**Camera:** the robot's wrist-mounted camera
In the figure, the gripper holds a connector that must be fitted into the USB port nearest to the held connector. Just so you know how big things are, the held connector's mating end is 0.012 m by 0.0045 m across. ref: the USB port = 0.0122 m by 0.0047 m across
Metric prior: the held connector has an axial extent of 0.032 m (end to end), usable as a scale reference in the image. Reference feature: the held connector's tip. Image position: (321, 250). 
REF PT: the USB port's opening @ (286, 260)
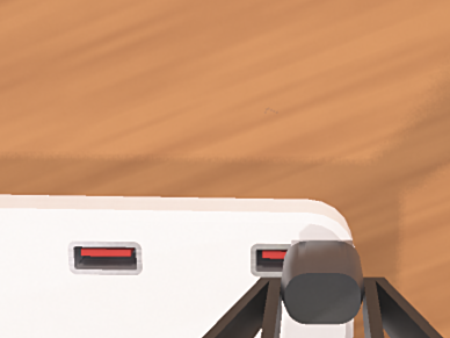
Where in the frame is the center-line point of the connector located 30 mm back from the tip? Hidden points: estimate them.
(322, 294)
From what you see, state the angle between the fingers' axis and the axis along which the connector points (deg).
6 degrees
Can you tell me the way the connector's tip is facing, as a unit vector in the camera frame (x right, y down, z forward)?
[0.00, -0.26, 0.96]
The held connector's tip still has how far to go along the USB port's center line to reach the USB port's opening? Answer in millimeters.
2 mm
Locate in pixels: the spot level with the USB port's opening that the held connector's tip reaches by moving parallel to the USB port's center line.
(321, 248)
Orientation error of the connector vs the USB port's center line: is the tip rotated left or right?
right
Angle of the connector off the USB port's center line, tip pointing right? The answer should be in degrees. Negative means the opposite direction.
2
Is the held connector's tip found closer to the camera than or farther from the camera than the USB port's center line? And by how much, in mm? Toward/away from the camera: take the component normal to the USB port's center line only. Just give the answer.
closer, 2 mm
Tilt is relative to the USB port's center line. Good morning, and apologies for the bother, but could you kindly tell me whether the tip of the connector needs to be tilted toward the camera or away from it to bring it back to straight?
Toward
